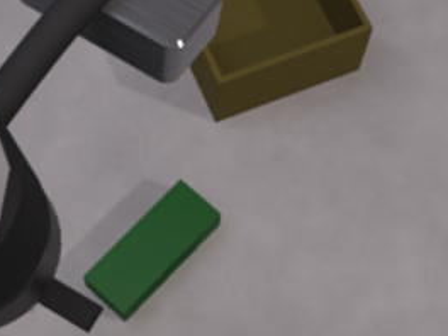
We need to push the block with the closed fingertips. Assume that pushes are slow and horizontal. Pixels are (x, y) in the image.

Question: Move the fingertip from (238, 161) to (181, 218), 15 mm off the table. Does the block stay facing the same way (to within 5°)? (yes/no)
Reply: yes
